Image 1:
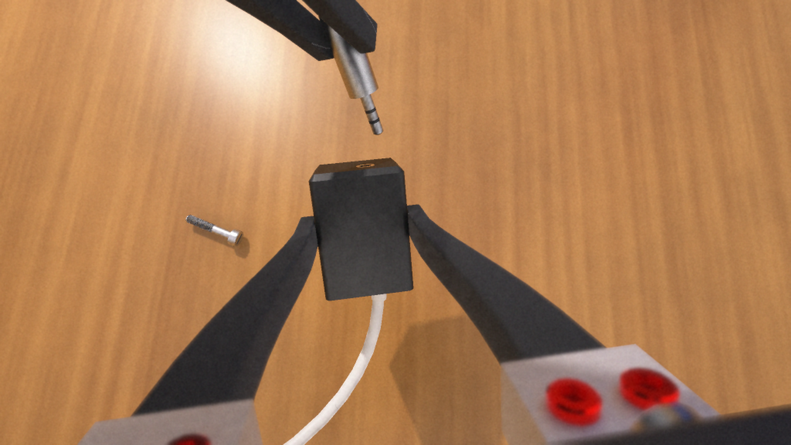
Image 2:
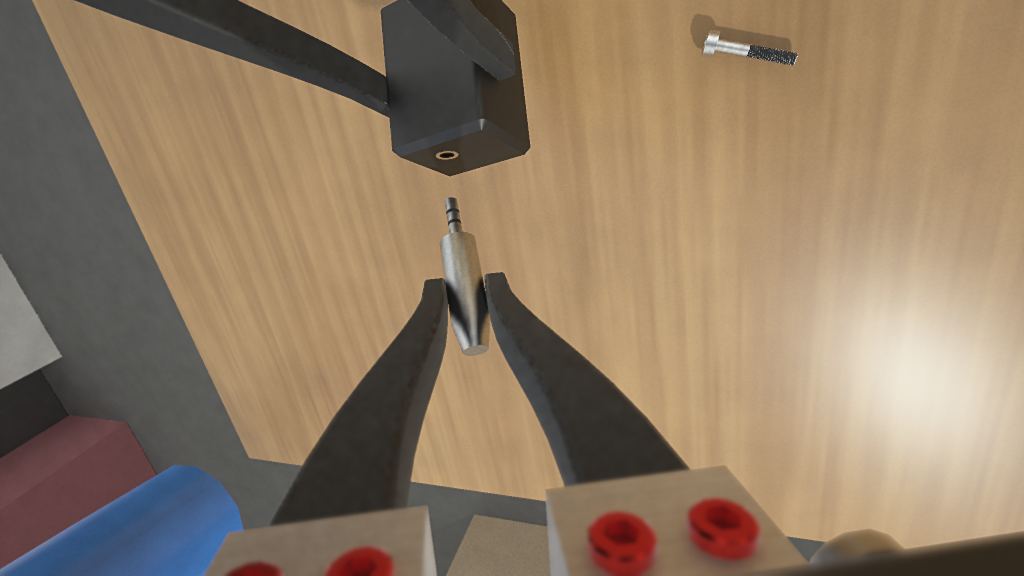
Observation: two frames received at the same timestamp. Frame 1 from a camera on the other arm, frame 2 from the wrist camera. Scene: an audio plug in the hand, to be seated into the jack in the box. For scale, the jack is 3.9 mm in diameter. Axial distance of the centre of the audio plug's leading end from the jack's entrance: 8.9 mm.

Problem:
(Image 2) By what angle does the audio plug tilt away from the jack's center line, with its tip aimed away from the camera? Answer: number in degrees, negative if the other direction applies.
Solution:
22

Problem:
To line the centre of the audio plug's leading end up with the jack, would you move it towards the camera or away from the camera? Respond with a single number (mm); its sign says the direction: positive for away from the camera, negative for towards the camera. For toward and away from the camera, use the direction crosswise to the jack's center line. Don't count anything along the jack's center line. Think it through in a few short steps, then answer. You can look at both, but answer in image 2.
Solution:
Image 2: tip at (450, 199), jack at (447, 155)
Image 1: tip at (378, 133), jack at (365, 165)
Let g be the gap along the axis, d the offset away from image 2's camera, and s the offset to the right in image 2
s ≈ -0.2 mm
In image 2 it looks 11.8 mm out along the axis: 0.94 g + 0.35 d = 11.8
In image 1 it looks 5.5 mm across the axis (right is positive): 0.53 d - 0.85 s = 5.5
Solving: g = 8.8 mm, d = 10.1 mm
Answer: -10.1

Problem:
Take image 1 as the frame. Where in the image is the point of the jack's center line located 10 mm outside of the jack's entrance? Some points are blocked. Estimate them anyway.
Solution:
(361, 132)

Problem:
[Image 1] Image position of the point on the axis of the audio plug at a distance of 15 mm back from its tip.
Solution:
(362, 89)

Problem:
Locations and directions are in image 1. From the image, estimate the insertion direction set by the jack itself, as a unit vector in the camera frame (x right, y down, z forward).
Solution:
[0.09, 0.96, 0.26]

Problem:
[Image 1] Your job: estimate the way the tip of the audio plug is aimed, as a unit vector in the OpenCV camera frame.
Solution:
[0.31, 0.79, 0.54]

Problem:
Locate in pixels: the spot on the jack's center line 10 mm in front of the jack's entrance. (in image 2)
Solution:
(450, 193)

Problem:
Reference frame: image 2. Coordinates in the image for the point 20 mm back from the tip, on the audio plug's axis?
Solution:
(460, 261)

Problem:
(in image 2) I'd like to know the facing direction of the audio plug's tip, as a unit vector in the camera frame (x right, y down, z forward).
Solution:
[-0.18, -0.86, 0.47]

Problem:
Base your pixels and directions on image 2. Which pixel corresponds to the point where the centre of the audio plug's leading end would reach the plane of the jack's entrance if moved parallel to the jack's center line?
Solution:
(447, 168)

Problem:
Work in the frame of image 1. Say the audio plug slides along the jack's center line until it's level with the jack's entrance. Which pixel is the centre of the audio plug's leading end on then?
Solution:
(381, 160)

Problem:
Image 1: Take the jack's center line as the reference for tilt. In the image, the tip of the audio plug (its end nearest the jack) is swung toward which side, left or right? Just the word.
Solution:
right

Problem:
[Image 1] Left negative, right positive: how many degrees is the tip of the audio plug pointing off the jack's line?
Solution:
14°
